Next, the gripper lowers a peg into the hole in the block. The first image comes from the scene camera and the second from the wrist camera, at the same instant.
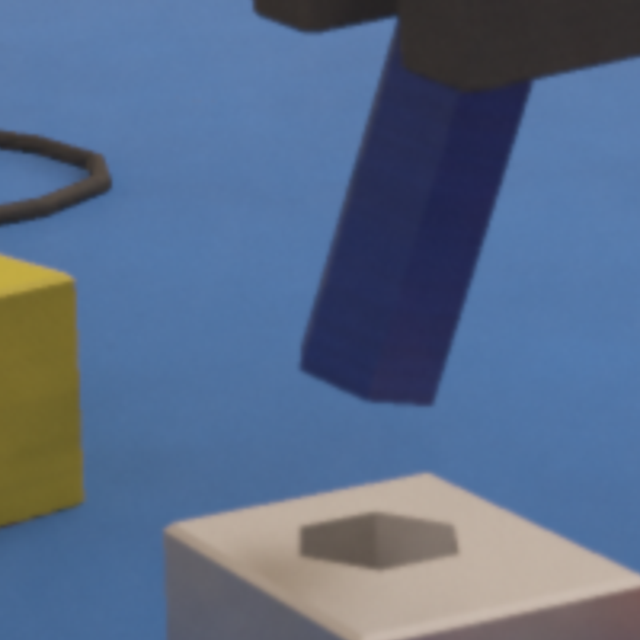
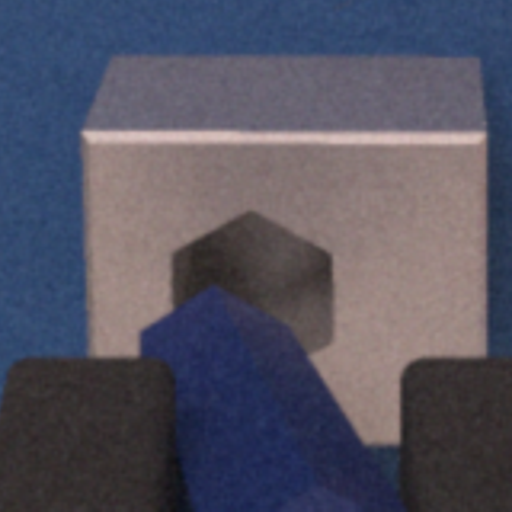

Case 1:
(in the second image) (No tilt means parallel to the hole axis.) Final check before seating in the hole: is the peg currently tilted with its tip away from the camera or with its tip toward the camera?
It is tilted with its tip 15° away from the camera.

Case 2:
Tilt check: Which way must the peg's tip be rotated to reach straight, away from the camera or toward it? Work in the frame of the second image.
The tip must be rotated 15° toward the camera.

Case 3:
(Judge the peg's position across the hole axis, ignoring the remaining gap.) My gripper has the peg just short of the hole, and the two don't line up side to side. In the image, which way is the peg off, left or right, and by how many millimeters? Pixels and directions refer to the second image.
Left, 2 mm

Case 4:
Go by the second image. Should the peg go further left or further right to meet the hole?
right

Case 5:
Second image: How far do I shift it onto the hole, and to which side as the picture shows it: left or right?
2 mm to the right

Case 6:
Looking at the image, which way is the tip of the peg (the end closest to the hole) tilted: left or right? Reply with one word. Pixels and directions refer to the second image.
left
